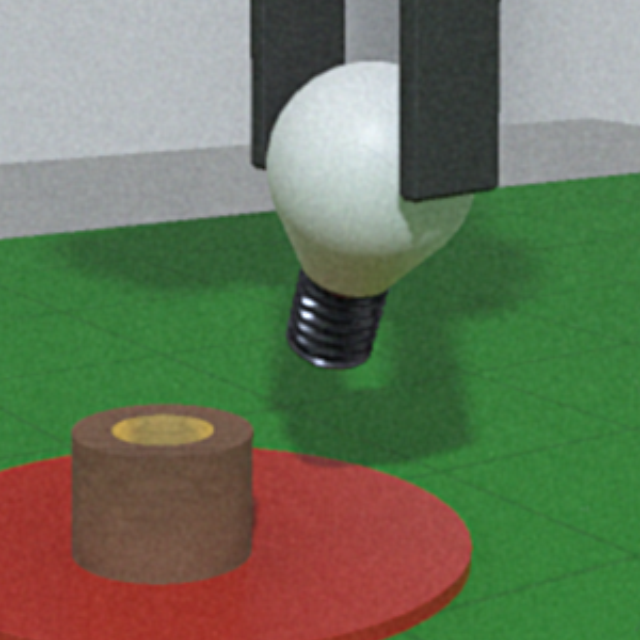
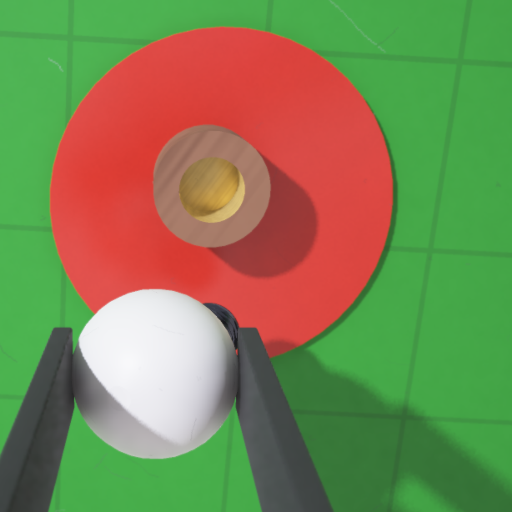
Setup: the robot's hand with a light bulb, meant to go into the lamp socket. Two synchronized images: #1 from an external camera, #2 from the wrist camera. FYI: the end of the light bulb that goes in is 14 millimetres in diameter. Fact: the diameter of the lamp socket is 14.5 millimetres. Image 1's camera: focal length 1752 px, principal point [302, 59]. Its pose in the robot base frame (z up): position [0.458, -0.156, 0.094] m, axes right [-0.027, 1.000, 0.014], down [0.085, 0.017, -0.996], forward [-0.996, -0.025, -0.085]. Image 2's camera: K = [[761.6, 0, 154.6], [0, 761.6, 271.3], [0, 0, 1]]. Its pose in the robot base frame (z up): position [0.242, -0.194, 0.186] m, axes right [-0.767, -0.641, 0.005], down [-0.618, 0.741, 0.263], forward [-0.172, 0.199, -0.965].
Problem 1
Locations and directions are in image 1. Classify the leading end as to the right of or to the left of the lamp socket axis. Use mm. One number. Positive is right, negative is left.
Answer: 24
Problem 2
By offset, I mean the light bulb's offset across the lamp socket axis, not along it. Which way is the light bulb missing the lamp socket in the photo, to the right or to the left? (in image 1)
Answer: It's missing it to the right.
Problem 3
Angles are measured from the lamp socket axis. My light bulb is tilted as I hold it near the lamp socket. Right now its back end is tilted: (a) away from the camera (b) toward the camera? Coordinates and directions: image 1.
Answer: b
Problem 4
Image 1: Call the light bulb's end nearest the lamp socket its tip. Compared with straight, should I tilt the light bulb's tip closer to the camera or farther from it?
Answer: Closer to the camera.
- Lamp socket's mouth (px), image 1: [162, 429]
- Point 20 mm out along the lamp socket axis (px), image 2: [219, 206]
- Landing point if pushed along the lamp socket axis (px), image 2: [208, 320]
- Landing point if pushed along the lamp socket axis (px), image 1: [327, 396]
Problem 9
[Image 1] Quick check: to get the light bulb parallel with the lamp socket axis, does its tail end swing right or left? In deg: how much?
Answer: 9.8 deg left
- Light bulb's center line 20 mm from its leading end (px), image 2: [178, 355]
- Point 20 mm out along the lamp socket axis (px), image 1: [163, 291]
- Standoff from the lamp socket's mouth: 8 mm
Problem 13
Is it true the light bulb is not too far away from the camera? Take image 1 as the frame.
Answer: No
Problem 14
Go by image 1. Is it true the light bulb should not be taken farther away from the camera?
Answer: Yes
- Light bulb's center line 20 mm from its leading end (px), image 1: [355, 234]
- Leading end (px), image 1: [328, 344]
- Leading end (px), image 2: [211, 332]
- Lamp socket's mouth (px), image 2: [211, 190]
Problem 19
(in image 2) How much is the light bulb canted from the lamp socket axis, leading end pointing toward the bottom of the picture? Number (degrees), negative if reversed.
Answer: 4.8
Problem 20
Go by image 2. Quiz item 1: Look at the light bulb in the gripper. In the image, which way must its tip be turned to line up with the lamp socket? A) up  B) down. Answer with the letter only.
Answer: A
